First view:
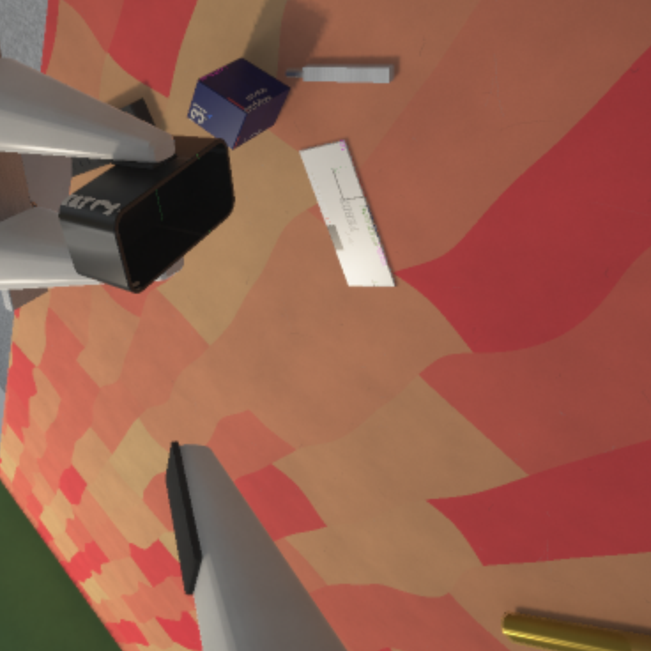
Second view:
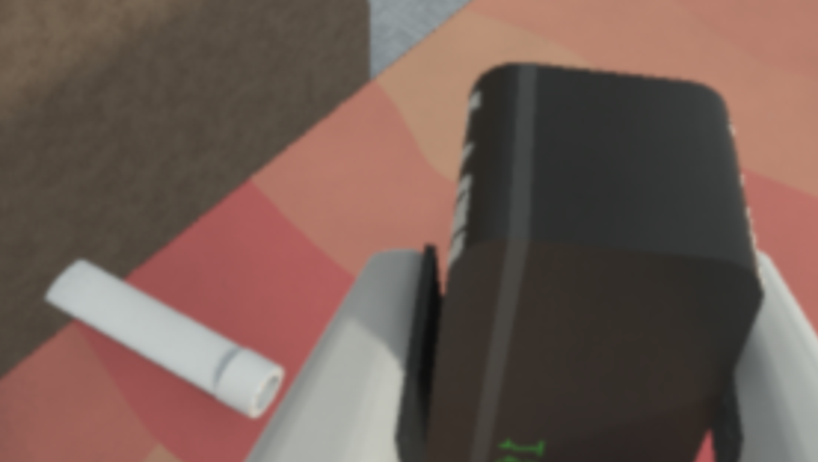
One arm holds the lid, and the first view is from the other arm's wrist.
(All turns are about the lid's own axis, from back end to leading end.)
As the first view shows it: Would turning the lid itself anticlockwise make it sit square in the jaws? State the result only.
no
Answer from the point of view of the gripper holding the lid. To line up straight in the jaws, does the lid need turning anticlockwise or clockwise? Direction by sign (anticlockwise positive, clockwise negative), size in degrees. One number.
8
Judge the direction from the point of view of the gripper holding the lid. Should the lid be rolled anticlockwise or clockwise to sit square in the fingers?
anticlockwise
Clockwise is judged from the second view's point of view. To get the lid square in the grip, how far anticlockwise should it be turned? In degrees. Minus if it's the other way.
8
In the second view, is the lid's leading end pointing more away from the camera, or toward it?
away
